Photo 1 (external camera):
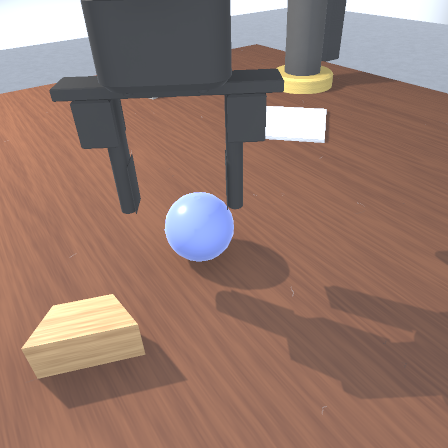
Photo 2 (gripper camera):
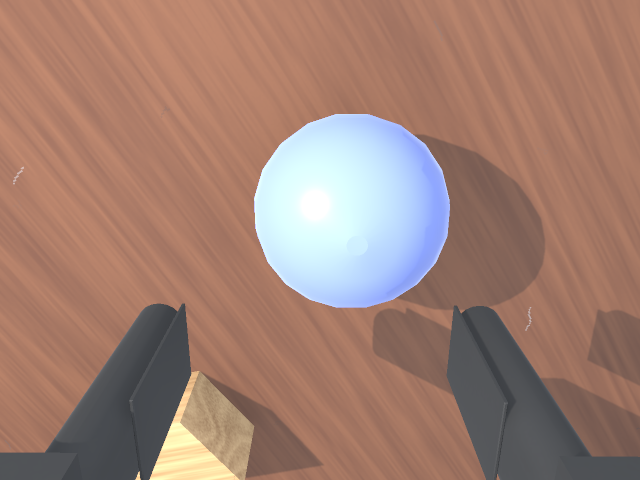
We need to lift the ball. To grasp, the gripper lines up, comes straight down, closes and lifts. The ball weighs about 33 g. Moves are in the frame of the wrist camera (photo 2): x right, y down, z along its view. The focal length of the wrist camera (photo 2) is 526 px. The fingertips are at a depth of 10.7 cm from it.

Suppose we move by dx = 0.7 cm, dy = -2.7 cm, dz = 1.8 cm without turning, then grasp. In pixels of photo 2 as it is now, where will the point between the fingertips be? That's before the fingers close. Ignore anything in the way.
(347, 211)

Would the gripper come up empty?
No.

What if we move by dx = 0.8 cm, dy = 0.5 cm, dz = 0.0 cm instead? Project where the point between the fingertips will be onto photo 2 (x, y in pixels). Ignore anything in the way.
(356, 365)

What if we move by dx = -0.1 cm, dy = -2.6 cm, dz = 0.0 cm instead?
(314, 213)
